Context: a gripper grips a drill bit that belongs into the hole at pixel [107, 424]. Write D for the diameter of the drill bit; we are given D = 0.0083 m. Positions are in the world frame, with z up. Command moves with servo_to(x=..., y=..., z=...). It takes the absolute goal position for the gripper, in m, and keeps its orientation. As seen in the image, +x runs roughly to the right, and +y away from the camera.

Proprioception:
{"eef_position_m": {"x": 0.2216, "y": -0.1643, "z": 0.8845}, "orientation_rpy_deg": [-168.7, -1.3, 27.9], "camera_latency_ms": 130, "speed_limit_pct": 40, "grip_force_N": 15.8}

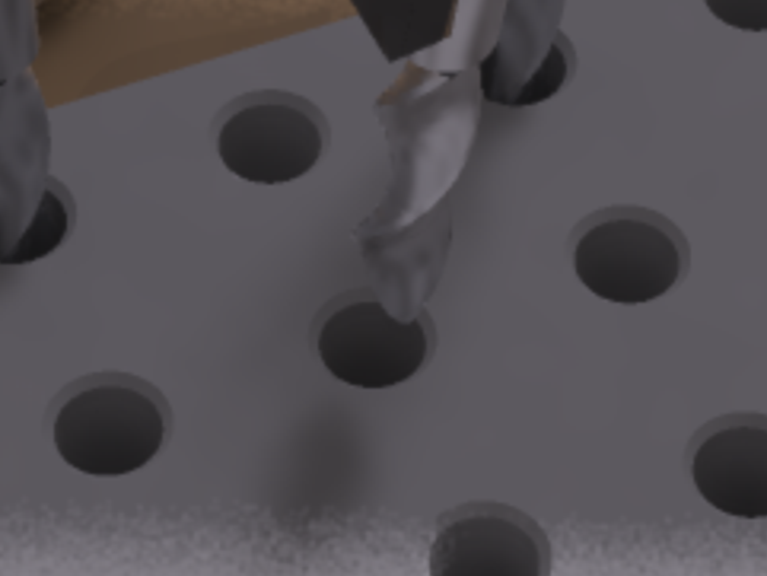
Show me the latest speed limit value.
40%

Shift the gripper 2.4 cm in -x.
servo_to(x=0.1976, y=-0.1643, z=0.8845)
